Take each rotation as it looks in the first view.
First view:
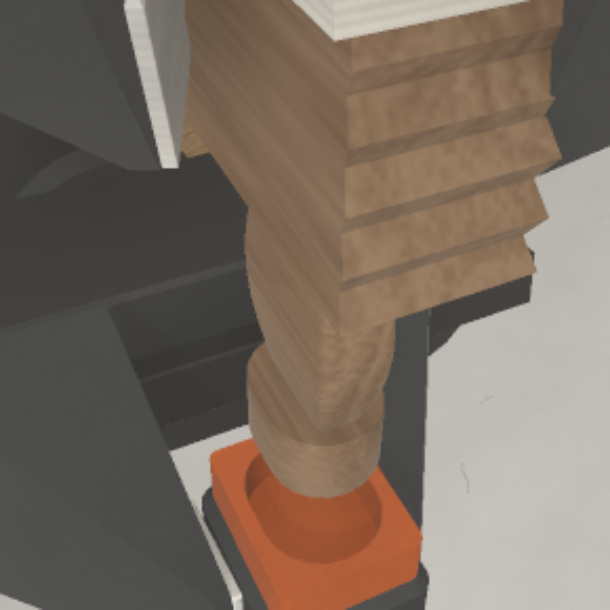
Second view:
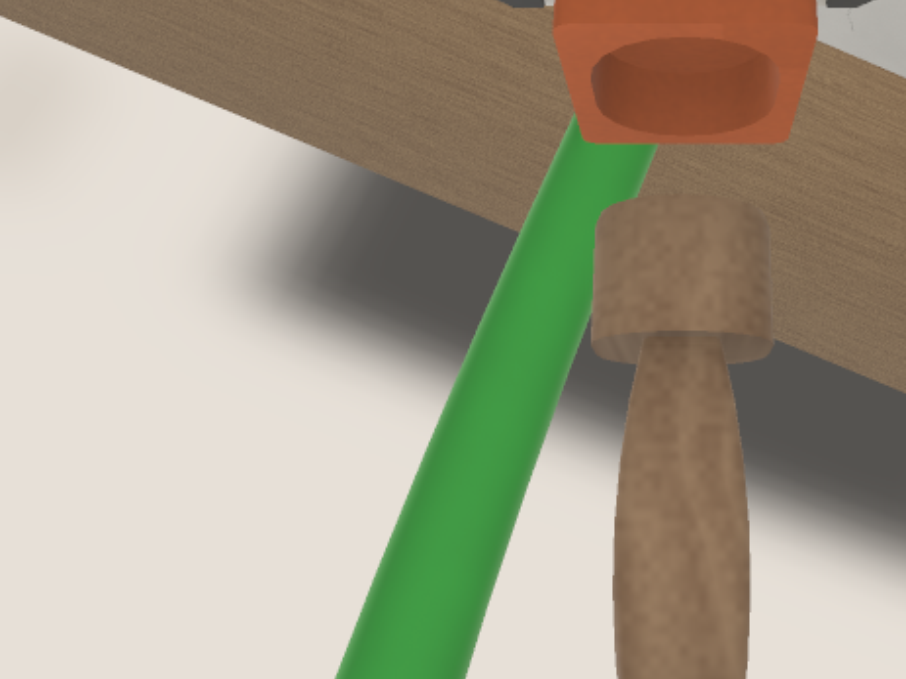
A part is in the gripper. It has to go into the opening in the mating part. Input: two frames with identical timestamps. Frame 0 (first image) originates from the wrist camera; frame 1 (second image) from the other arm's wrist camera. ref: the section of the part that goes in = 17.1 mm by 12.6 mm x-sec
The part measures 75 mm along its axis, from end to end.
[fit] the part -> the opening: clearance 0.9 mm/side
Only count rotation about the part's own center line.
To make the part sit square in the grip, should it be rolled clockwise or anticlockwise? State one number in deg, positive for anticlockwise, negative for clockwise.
-27
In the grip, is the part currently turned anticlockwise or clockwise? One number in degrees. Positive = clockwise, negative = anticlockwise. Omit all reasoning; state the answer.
-27
